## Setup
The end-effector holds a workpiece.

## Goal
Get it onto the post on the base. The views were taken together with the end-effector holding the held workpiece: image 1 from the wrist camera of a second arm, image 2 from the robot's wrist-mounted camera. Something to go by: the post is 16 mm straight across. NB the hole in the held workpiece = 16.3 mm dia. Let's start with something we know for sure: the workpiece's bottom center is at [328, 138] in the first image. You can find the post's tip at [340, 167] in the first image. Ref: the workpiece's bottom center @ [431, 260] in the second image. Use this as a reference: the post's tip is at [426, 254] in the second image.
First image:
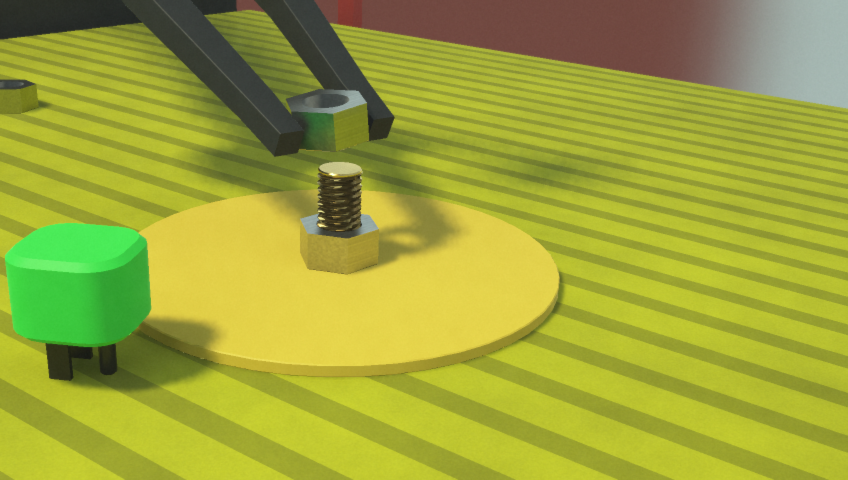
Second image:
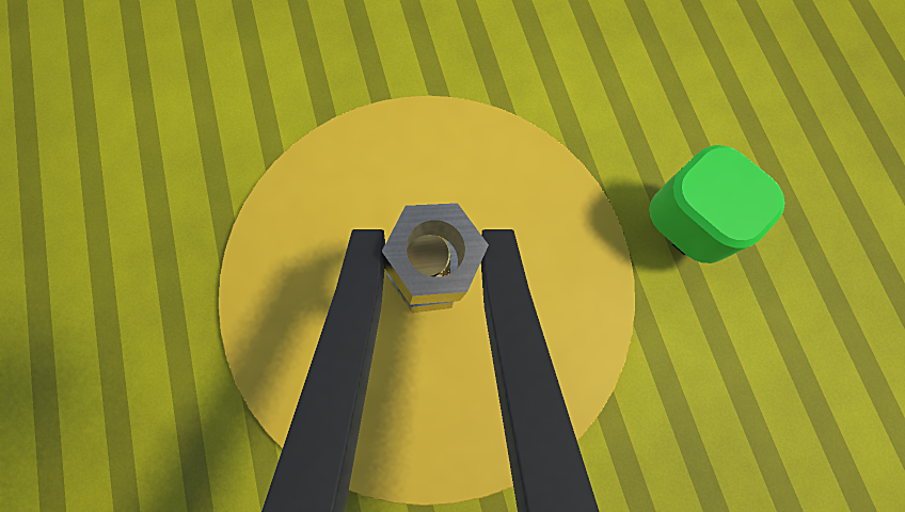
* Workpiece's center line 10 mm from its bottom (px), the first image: [326, 110]
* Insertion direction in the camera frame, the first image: [-0.05, 0.93, 0.36]
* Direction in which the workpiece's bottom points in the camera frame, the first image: [0.04, 0.90, 0.43]
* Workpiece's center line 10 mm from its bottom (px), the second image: [434, 251]
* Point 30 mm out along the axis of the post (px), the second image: [423, 224]
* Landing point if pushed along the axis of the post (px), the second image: [431, 268]
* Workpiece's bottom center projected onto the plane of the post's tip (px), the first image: [328, 165]
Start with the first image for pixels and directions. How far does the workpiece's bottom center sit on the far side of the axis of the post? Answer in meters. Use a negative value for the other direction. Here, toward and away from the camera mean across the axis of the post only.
0.003
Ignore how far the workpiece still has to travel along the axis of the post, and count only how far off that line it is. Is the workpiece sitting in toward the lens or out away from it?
out
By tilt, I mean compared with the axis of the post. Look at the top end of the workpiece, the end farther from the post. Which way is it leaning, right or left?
Left
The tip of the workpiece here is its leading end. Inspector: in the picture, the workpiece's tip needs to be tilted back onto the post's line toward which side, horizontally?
Left
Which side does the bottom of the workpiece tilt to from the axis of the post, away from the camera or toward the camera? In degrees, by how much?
Away, 4°
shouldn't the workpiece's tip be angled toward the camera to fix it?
yes
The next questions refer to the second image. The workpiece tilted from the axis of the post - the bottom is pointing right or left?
Left
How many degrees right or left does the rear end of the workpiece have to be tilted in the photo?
6° left.
